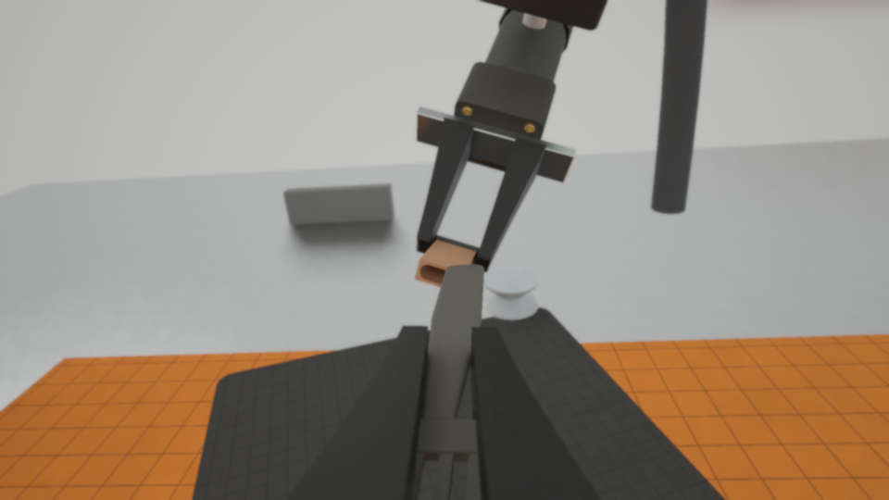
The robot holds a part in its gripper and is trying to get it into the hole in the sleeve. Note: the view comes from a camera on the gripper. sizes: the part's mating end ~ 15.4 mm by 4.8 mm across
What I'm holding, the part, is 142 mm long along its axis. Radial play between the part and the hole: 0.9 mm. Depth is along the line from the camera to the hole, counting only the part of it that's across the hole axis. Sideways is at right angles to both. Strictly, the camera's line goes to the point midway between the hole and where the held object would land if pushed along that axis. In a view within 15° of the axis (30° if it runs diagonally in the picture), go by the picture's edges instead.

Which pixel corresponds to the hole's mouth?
[439, 276]
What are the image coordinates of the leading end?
[465, 268]
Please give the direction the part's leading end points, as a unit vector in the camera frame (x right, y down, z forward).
[0.09, -0.25, 0.96]
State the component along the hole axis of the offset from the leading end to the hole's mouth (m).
0.0006
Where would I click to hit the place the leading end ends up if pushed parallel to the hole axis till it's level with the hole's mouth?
[465, 267]
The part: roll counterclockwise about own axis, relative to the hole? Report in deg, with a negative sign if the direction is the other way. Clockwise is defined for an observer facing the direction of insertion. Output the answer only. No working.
+18
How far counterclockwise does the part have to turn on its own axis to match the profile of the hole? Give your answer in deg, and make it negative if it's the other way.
-18
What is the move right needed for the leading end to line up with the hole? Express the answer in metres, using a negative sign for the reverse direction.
-0.0073
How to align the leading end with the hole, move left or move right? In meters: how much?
0.0073 m left
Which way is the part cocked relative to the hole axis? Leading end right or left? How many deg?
5° left
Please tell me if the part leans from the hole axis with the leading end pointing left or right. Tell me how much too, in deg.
5° left
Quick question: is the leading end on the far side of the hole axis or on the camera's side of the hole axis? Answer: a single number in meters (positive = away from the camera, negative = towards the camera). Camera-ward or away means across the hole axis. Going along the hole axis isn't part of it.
-0.0089
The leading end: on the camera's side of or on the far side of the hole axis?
Camera's side
